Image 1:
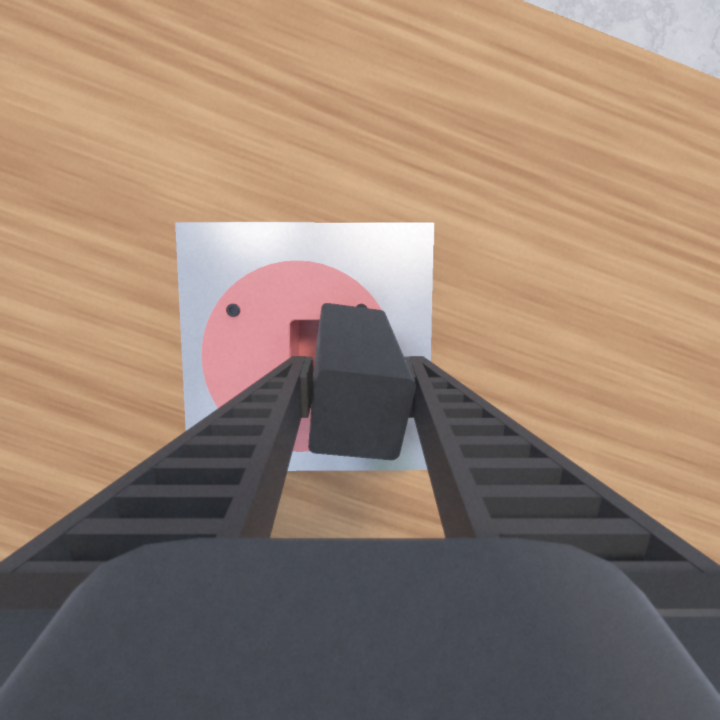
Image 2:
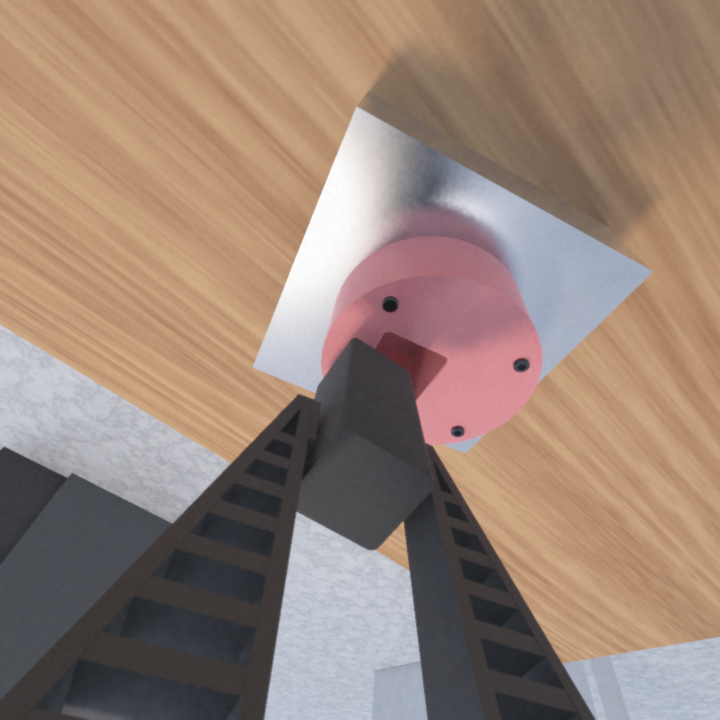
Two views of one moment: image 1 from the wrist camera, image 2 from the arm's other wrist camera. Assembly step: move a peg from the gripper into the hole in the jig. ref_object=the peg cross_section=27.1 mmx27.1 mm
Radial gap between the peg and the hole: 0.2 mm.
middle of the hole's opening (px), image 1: [321, 351]
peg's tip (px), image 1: [349, 337]
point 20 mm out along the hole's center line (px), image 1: [317, 356]
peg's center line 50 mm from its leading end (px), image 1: [357, 392]
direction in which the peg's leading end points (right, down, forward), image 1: [-0.06, -0.40, 0.92]
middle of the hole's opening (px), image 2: [401, 369]
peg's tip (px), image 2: [363, 381]
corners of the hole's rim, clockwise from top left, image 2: [386, 330], [449, 359], [414, 403], [355, 379]
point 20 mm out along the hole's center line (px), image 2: [400, 404]
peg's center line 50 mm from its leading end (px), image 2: [360, 457]
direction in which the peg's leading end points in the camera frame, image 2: [0.02, -0.37, 0.93]
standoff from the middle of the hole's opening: 7.8 mm
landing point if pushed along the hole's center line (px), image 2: [364, 368]
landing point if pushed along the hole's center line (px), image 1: [349, 335]
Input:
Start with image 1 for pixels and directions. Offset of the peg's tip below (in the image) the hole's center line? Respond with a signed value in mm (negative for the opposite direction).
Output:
-6.8
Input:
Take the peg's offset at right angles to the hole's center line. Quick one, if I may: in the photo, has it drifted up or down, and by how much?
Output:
Up, 6.8 mm
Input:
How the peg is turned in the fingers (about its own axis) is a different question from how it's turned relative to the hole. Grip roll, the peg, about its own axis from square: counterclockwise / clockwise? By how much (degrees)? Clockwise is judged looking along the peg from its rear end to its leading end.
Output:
clockwise, 9 degrees
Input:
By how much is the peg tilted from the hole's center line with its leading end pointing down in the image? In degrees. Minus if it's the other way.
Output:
-17
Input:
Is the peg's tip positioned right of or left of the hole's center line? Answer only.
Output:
right
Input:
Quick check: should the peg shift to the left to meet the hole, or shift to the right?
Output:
It should shift to the left.
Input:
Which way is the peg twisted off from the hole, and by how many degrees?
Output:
Clockwise, 8°
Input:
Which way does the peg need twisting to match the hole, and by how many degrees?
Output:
Counterclockwise, 8°
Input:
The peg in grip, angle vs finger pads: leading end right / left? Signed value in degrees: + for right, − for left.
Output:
-4
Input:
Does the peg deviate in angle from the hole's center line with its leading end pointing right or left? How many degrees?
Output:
left, 3 degrees
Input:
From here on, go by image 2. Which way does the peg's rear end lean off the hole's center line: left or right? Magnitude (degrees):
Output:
right, 4 degrees
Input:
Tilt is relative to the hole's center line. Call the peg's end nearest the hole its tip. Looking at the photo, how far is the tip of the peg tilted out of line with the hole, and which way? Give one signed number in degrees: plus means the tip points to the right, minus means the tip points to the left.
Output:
-4°
